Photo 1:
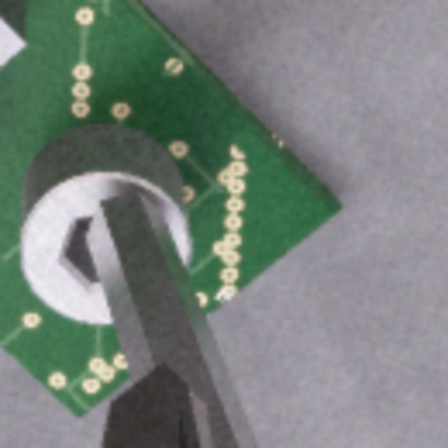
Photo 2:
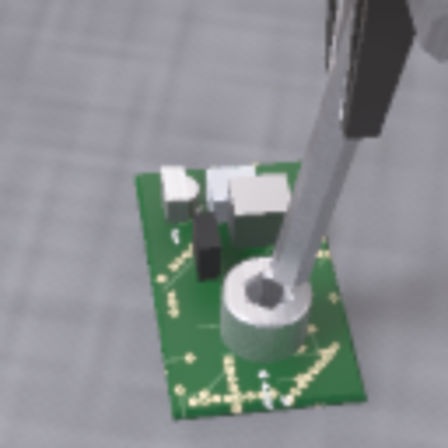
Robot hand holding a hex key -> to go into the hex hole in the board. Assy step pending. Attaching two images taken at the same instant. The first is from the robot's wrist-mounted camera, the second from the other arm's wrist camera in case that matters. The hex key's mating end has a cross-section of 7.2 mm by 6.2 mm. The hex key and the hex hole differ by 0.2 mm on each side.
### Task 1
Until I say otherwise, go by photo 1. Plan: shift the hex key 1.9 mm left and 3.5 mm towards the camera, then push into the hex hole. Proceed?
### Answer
No. That move goes the wrong way. Tilt the hex key's tail end 7° left and 4° away from the camera, pivoting on its tip. Shift the hex key 1.9 mm left and 3.5 mm away from the camera. Then guide it straight in.
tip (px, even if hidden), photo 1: (124, 225)
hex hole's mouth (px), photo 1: (105, 251)
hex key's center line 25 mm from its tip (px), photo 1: (178, 373)
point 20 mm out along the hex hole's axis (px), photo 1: (114, 385)
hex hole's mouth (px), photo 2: (267, 290)
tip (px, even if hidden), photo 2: (288, 274)
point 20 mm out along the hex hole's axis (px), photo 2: (279, 199)
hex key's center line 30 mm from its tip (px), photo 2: (337, 132)
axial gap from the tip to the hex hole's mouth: 1.7 mm
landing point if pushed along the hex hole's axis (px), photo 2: (287, 281)
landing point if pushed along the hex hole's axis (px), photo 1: (124, 215)
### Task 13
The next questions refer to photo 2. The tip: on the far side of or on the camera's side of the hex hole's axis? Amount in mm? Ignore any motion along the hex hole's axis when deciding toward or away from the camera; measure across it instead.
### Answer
far side, 2.5 mm
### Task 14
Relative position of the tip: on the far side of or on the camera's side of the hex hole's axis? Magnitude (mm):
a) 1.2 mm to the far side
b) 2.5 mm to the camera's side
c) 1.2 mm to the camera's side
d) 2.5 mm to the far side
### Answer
d
